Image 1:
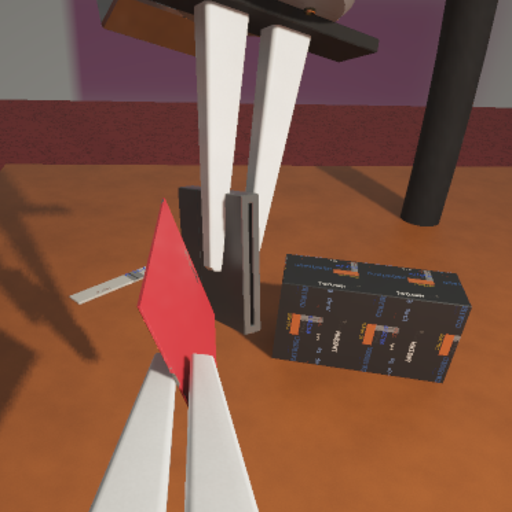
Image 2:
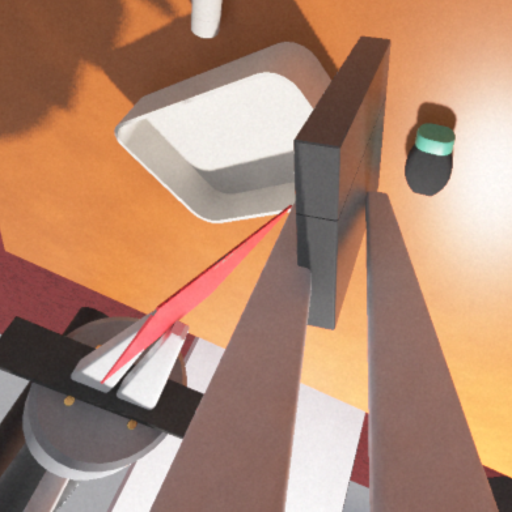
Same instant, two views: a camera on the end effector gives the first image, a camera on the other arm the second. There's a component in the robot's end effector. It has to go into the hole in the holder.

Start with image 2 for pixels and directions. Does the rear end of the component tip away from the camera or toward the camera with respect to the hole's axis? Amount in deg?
away, 22°

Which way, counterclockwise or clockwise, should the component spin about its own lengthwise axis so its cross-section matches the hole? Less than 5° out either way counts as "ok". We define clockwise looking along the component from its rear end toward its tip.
clockwise

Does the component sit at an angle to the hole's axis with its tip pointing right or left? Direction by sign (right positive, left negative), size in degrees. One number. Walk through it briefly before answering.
Tip at [234, 248]
50 mm back along its center line: [185, 305]
If it were straight, that would be at [247, 353]
The difference has a component of 64.0 px left
At about 2.9 px/mm, that's 64.0 / 2.9 = 22.1 mm
Its rear end leans asin(22.1 / 50) = 26° that way, so its tip points right
Final answer: 26

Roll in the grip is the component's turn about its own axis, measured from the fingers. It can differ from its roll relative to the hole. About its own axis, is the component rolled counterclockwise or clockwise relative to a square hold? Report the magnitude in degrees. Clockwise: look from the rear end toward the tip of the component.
counterclockwise, 25°

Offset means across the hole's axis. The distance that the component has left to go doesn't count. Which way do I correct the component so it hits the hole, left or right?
right

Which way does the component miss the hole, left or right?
left
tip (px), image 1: [189, 259]
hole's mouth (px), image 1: [251, 267]
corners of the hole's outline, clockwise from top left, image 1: [248, 205], [252, 204], [254, 323], [251, 324]
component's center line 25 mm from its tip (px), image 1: [188, 287]
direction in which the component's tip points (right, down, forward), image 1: [0.01, -0.50, 0.87]
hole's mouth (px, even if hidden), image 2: [345, 243]
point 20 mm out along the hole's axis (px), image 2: [343, 289]
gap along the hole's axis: 1.3 mm
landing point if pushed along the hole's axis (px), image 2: [234, 245]
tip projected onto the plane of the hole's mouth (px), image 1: [188, 259]

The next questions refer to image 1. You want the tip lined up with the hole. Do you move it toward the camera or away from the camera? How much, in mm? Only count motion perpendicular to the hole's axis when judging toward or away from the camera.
away, 32.4 mm

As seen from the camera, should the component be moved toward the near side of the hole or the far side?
far
